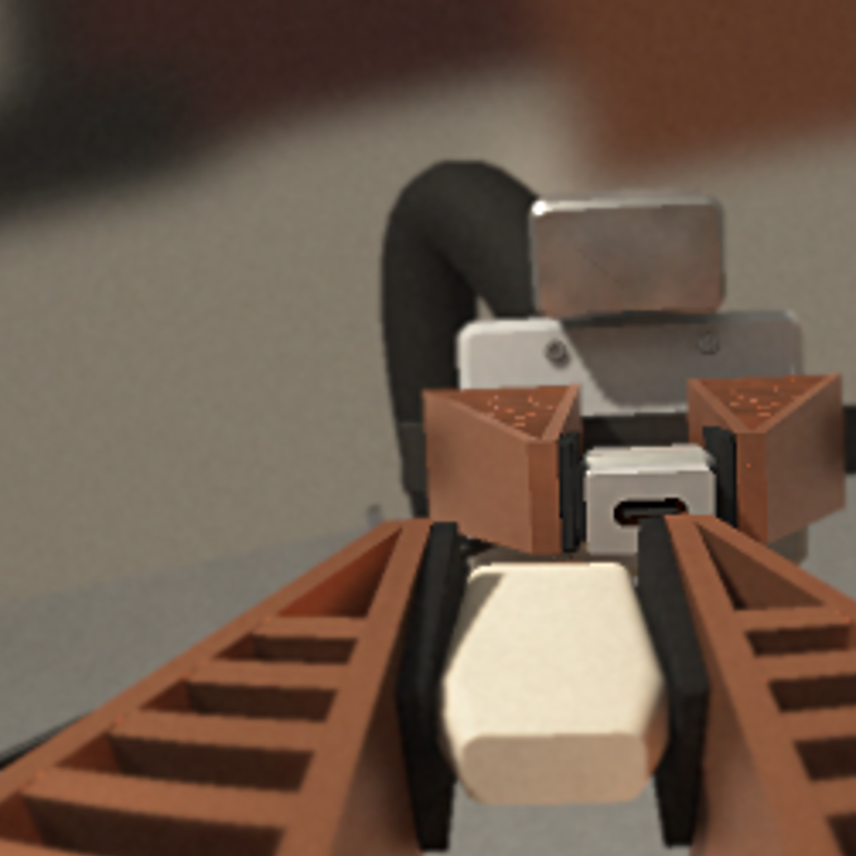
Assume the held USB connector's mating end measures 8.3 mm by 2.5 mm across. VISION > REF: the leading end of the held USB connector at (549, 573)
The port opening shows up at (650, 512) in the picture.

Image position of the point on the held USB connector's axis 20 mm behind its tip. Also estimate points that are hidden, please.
(551, 655)
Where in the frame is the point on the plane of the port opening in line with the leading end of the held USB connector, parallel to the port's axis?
(564, 532)
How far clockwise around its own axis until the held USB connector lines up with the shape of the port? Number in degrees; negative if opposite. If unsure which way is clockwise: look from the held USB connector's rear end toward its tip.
-2
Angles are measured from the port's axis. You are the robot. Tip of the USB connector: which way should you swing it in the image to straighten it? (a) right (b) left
a
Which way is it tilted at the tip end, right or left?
left
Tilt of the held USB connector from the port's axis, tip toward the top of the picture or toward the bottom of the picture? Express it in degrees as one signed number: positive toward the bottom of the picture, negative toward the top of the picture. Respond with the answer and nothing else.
-5
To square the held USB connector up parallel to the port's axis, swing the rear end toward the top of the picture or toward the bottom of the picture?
up
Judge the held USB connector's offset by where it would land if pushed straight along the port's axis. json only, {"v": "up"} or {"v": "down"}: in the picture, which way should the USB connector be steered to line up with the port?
{"v": "up"}
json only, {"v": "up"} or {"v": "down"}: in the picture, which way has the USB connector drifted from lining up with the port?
{"v": "down"}
